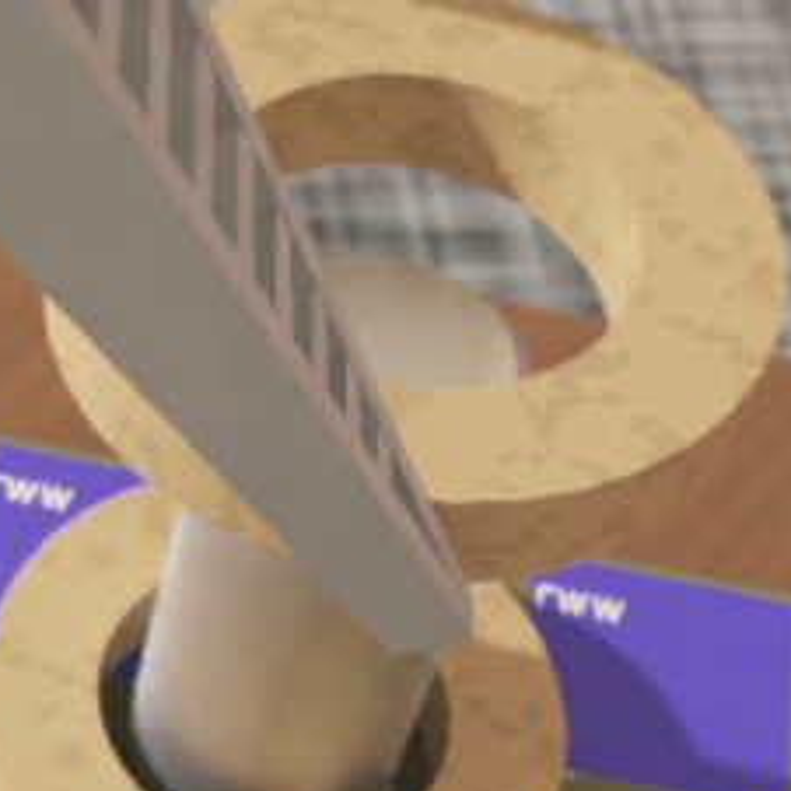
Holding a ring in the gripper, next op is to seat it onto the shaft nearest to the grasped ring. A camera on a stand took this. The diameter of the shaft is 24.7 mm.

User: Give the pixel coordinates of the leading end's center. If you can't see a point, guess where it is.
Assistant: [396, 313]

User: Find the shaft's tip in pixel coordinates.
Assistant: [382, 356]

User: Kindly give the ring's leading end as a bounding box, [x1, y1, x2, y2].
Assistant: [44, 75, 747, 584]

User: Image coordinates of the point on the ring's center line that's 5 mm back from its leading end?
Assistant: [409, 263]

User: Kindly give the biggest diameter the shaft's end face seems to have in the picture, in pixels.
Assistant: 272 px

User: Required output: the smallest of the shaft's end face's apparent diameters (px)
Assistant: 202 px

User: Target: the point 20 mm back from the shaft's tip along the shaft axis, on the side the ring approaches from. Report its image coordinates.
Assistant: [442, 164]

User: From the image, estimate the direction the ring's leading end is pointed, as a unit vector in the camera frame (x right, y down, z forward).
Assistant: [-0.05, 0.54, 0.84]

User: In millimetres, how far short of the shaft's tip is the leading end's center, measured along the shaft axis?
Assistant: 4.1 mm

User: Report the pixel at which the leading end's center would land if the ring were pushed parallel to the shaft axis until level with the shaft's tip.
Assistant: [384, 350]

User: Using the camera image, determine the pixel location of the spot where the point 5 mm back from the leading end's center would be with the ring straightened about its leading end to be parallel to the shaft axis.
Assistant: [410, 266]

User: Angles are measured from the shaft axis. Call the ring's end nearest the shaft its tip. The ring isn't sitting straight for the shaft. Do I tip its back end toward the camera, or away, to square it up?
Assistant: Toward

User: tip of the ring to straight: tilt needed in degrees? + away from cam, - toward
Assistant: +3°

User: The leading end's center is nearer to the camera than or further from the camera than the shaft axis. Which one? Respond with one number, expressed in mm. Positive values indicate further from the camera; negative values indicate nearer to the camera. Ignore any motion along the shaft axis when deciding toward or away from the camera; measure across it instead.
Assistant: 0.7
